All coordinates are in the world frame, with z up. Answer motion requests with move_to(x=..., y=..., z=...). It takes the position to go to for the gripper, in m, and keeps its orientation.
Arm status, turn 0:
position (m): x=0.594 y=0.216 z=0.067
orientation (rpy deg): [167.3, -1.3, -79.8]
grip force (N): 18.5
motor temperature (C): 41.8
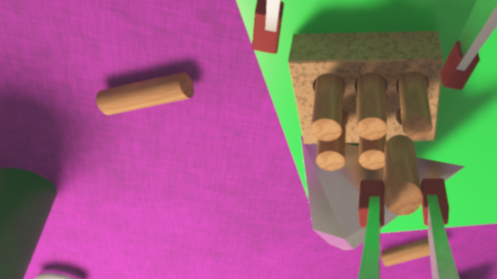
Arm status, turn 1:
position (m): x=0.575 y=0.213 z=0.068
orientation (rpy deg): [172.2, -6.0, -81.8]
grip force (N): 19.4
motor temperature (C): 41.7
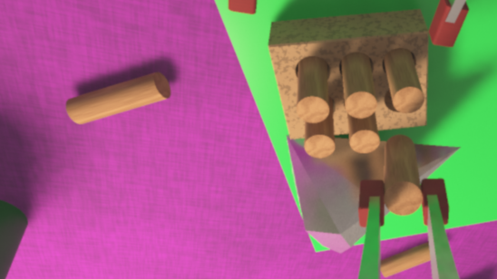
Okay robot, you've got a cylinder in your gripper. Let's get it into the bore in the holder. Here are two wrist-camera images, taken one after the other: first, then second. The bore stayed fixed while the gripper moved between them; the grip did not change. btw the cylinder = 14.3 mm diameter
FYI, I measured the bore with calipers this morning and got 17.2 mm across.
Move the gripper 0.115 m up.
move_to(x=0.575, y=0.213, z=0.183)
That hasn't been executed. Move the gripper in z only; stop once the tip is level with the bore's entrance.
move_to(x=0.575, y=0.213, z=0.029)
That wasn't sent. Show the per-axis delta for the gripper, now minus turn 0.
x=-0.019 y=-0.003 z=0.001
